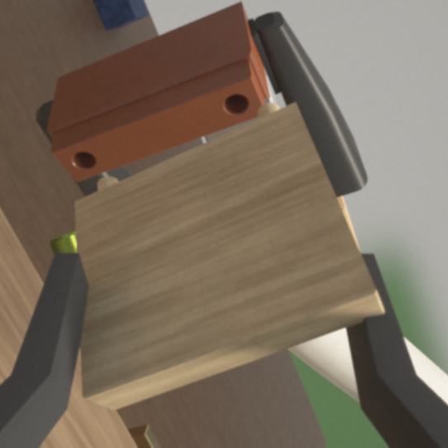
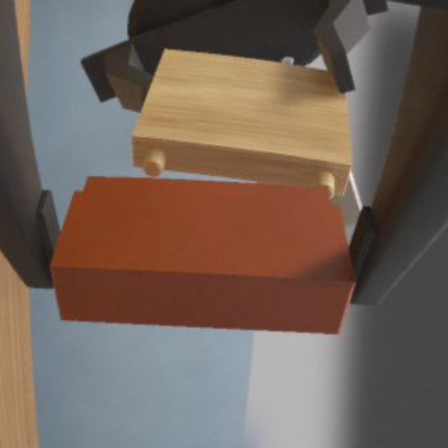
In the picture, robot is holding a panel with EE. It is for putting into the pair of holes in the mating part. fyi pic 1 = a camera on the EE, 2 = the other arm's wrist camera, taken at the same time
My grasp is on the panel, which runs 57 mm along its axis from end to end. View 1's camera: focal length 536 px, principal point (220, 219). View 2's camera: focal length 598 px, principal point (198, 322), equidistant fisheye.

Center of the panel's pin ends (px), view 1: (185, 147)
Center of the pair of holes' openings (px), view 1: (157, 133)
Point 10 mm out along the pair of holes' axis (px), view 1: (157, 158)
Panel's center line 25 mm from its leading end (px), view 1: (202, 224)
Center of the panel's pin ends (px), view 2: (238, 181)
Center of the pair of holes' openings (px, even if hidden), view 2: (206, 200)
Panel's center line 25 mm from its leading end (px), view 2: (245, 126)
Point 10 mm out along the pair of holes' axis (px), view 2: (207, 178)
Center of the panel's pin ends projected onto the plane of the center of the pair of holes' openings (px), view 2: (238, 202)
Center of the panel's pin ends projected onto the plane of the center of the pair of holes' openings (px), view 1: (184, 123)
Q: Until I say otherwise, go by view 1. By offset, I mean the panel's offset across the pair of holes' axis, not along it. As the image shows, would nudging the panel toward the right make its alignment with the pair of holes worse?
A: Yes
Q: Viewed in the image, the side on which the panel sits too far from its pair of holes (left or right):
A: Right
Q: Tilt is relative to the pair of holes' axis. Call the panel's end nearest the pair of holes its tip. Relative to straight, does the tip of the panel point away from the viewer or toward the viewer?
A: toward
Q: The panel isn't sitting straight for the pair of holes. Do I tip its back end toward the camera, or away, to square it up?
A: Toward
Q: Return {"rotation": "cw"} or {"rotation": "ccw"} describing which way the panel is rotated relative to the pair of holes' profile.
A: {"rotation": "ccw"}
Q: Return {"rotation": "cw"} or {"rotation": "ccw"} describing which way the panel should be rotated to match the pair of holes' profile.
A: {"rotation": "cw"}
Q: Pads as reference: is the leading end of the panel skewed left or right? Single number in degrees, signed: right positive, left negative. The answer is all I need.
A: -11
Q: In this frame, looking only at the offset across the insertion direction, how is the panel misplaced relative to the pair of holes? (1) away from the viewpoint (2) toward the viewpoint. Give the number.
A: 2
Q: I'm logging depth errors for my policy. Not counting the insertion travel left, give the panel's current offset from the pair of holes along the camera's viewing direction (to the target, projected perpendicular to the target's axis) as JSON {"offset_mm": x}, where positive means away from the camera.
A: {"offset_mm": -3.4}
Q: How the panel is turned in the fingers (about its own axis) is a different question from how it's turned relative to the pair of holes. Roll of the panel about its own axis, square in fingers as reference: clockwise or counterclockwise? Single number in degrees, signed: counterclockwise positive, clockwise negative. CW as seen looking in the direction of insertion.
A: +23
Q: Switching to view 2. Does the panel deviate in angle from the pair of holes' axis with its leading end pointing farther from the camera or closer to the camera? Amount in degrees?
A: 6 deg farther
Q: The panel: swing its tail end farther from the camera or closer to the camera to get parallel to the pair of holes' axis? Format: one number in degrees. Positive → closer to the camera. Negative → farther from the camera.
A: -6
